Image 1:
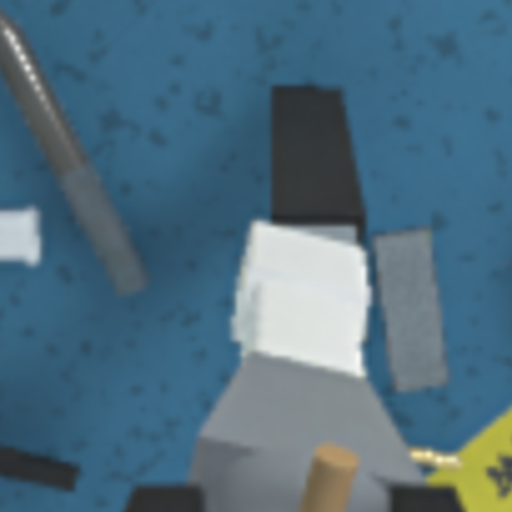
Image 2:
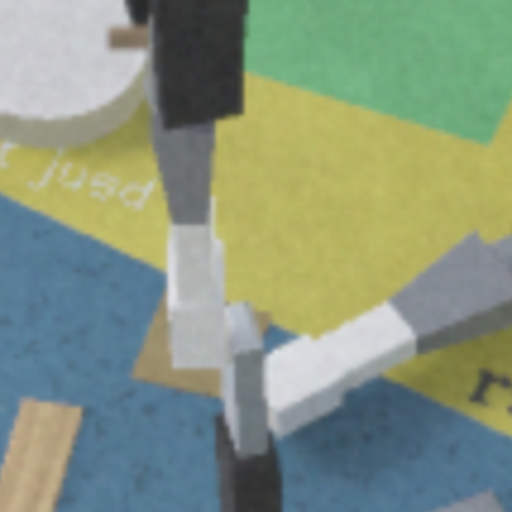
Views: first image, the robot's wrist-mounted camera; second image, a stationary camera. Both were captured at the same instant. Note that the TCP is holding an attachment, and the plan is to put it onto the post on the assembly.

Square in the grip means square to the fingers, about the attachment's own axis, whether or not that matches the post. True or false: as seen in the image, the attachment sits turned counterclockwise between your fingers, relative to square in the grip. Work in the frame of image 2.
False
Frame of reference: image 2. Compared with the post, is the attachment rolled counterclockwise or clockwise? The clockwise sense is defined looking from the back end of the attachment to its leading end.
Clockwise
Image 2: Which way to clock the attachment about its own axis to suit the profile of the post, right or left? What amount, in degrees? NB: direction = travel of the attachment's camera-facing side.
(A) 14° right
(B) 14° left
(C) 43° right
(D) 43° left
A
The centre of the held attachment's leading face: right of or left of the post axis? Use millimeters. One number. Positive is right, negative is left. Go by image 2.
-9.1
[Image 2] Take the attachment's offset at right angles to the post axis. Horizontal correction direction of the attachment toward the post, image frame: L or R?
R
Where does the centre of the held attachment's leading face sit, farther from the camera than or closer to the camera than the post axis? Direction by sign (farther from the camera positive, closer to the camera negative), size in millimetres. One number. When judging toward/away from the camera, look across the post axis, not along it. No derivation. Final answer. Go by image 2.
-6.2
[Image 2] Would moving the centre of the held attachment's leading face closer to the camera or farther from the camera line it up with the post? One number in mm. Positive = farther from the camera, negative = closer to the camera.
6.2
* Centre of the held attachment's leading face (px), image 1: (300, 269)
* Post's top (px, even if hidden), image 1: (326, 321)
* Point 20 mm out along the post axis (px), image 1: (331, 372)
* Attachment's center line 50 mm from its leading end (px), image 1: (301, 407)
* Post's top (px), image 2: (240, 322)
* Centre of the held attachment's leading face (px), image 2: (199, 335)
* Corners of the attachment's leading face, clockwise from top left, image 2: (172, 303), (226, 302), (226, 368), (172, 369)
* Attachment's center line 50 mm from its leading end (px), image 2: (188, 177)
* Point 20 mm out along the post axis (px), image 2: (237, 260)
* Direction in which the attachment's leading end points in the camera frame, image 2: [0.00, 0.43, 0.90]
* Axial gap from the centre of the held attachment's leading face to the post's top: 3.9 mm
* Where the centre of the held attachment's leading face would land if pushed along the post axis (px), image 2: (200, 347)
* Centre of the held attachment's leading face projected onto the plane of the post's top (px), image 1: (299, 261)
